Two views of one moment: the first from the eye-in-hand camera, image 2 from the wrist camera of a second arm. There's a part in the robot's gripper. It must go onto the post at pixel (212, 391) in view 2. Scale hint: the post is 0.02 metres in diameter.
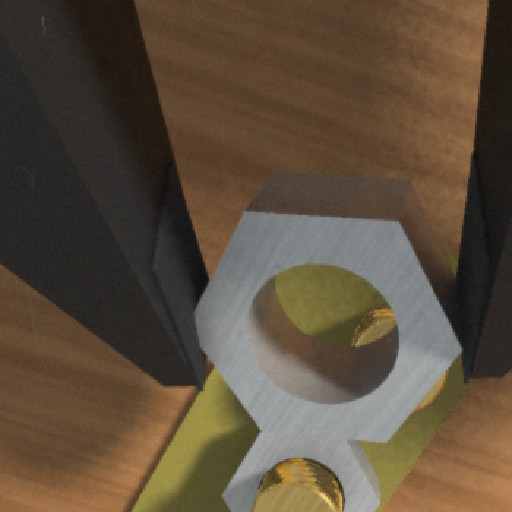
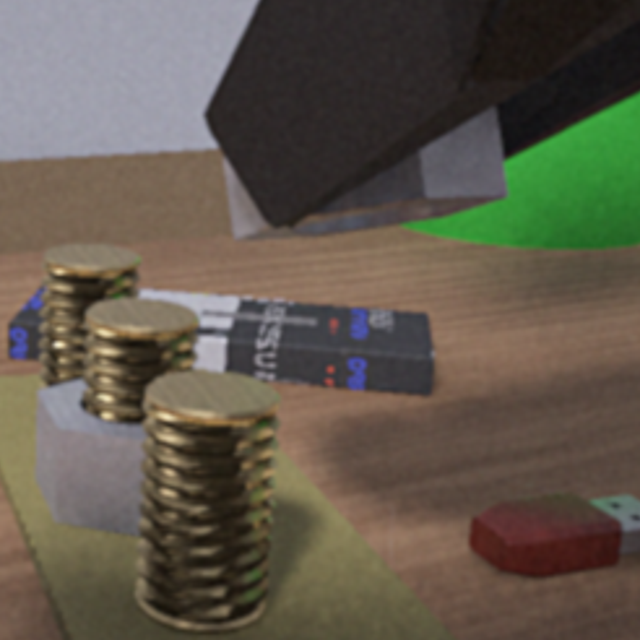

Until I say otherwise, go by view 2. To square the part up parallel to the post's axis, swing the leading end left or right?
Left
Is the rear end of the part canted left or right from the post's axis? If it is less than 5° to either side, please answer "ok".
Left
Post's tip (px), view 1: (399,367)
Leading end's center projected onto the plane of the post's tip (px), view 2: (352,406)
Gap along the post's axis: 27 mm
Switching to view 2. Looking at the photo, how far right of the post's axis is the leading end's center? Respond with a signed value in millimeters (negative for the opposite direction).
20
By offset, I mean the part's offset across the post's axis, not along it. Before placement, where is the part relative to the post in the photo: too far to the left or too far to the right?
It's too far to the right.
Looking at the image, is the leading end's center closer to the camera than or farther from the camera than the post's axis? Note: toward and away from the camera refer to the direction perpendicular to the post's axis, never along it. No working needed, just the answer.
Closer
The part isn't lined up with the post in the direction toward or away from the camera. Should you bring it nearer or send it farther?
Farther
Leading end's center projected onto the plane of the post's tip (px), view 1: (347,277)
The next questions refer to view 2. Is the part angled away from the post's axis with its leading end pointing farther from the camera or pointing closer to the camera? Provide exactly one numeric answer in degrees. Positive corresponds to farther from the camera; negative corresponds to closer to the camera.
-17
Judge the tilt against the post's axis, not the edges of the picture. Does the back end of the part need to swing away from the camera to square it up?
No
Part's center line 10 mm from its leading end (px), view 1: (330,315)
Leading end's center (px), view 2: (367,220)
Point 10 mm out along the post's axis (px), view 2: (216,323)
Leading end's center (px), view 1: (341,286)
